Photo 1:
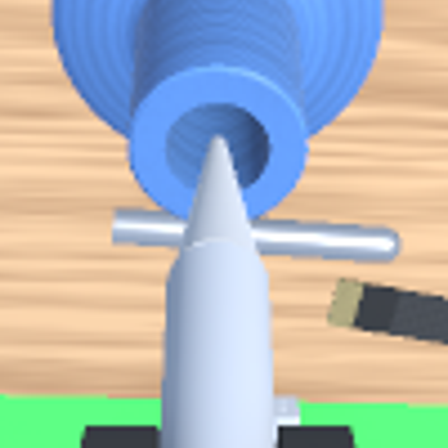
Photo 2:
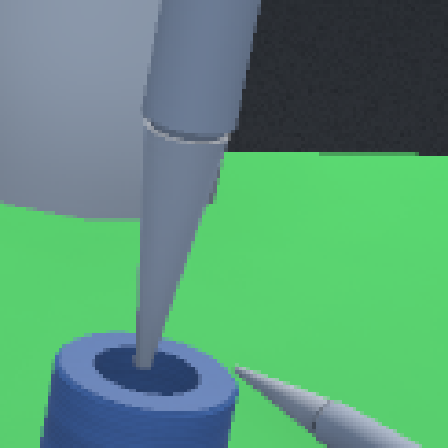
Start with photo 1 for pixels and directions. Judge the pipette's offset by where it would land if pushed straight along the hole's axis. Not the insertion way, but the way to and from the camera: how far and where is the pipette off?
0.7 mm too close to the camera
